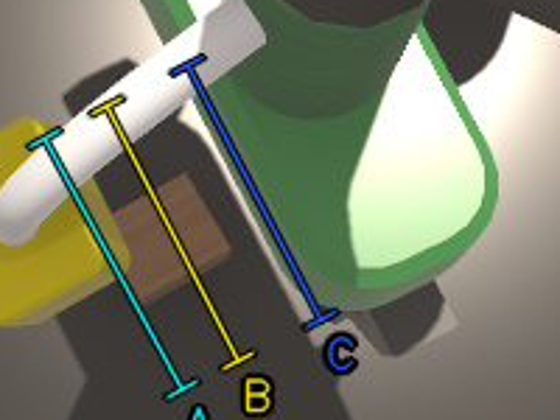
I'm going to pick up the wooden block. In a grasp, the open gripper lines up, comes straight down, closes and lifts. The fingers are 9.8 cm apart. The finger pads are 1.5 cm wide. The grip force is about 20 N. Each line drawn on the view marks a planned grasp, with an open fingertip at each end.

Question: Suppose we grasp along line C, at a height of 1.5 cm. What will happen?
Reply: The fingers miss it, and close on air.
